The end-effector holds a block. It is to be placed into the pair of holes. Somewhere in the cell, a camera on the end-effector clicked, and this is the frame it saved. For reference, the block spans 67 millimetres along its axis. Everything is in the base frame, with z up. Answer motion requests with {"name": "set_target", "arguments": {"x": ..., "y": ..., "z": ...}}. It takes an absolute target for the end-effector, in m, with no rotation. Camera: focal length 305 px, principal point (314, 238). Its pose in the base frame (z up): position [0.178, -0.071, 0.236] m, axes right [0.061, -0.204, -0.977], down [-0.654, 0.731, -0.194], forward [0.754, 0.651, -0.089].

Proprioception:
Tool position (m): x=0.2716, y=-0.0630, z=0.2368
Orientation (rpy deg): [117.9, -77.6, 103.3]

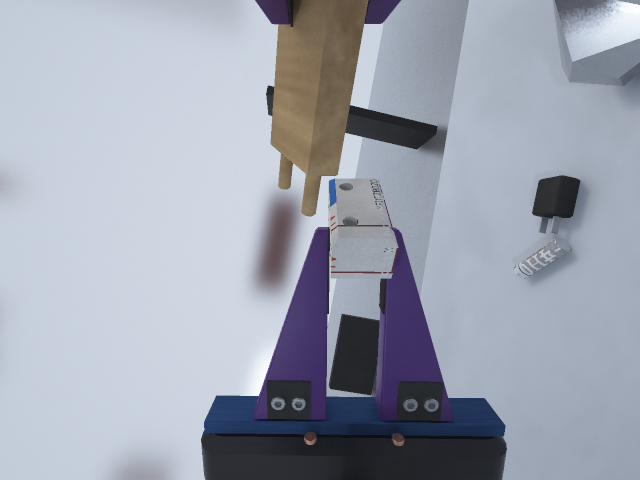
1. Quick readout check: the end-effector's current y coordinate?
-0.0630 m
